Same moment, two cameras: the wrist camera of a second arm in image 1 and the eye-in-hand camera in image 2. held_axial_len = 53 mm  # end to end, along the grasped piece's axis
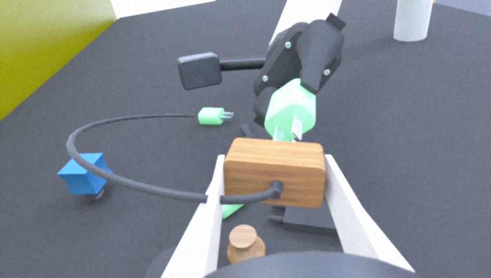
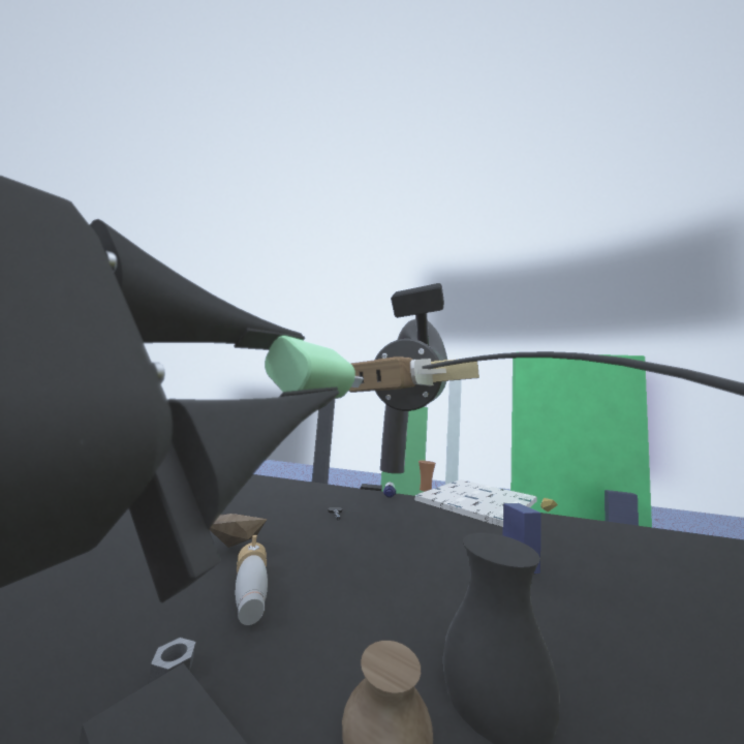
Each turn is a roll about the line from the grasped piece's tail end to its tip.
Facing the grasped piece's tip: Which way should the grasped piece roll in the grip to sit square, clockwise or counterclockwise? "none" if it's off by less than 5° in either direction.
Counterclockwise
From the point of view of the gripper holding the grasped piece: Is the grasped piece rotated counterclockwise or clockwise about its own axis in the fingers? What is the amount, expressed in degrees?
18° counterclockwise
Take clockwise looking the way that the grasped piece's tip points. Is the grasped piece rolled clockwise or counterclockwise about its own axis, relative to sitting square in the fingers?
Counterclockwise
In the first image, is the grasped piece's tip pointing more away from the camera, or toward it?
Toward
